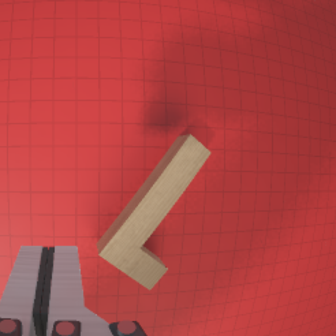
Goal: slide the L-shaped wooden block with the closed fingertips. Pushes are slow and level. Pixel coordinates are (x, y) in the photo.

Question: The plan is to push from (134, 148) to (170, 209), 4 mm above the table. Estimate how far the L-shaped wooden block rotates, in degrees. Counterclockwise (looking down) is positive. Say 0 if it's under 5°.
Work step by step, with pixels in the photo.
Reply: In the photo, it goes mostly down.
The center of mass is at (150, 214).
The push's line passes right of the center of mass.
Pushing down, right of the center of mass, turns it clockwise.
Answer: -47
